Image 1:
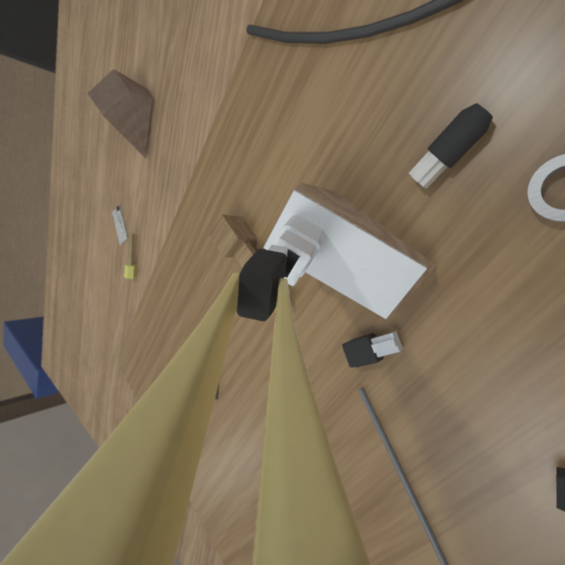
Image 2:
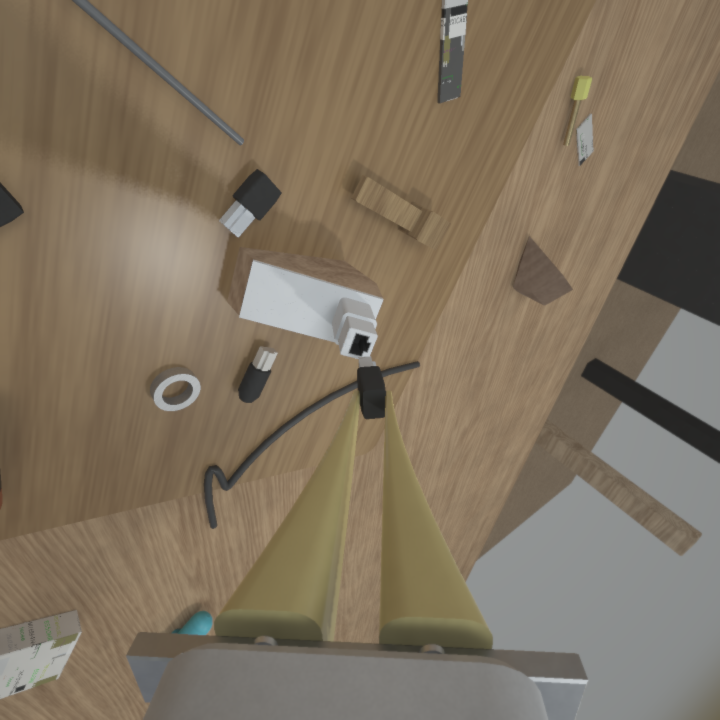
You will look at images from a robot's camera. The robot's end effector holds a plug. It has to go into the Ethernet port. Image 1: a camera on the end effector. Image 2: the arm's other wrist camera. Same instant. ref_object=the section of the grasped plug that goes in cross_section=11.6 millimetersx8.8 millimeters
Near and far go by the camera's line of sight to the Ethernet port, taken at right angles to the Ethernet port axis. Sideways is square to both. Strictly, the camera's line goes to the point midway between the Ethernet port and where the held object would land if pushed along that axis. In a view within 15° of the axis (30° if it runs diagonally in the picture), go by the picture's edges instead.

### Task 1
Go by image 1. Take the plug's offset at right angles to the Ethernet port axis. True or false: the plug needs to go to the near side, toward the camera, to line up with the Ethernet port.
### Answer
False
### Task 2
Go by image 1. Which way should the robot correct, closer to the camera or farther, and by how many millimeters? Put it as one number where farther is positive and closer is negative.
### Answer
+5.0 mm
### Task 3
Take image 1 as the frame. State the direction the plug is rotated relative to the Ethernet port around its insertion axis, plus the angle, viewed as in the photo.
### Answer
counterclockwise, 21°
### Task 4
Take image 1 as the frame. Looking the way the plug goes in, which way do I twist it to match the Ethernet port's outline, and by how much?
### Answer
Clockwise, 21°
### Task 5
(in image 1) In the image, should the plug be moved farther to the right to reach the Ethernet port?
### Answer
Yes
